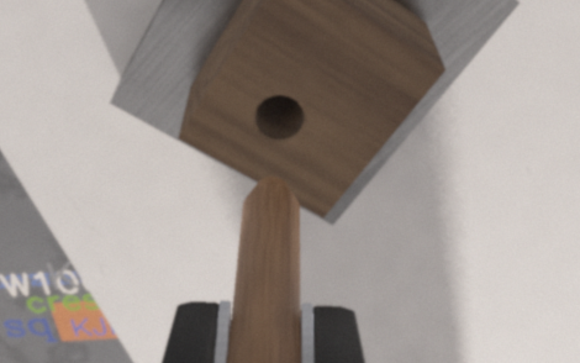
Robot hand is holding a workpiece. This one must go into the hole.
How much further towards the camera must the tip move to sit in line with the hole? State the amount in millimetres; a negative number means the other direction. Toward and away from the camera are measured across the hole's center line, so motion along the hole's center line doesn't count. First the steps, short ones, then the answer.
Tip at (271, 191), hole at (279, 118)
Gap along the axis ≈ 30.3 mm
Pushed straight in, it lands at (273, 124)
Its miss has a component of 5.5 px farther from the camera
Scale that way ≈ 3.76 px/mm
Offset = 5.5 / 3.76 = 1.5 mm
Answer: +1.5

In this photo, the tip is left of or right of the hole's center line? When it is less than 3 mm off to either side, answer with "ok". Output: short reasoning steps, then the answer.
Tip at (271, 191), hole at (279, 118)
Gap along the axis ≈ 30.3 mm
Pushed straight in, it lands at (273, 124)
Its miss has a component of 5.8 px left
Scale that way ≈ 4.14 px/mm
Offset = 5.8 / 4.14 = 1.4 mm
Answer: ok

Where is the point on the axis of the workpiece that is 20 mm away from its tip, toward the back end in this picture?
(269, 248)

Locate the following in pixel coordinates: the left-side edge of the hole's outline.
(255, 118)

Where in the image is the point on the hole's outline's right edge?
(304, 119)

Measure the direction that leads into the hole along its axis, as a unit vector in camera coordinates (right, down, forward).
[0.02, -0.61, 0.79]

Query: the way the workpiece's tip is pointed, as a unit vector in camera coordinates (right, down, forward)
[0.03, -0.61, 0.79]

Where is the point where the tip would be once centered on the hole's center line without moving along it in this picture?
(278, 185)

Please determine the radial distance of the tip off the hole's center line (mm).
2.0
